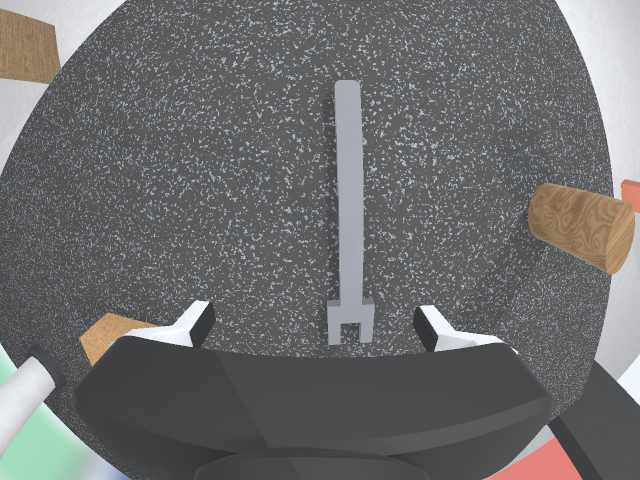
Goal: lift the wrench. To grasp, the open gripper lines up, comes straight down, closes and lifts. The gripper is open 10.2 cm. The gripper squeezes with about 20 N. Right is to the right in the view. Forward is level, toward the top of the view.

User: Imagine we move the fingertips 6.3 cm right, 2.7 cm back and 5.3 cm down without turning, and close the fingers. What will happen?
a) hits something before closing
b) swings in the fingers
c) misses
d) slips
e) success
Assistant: a
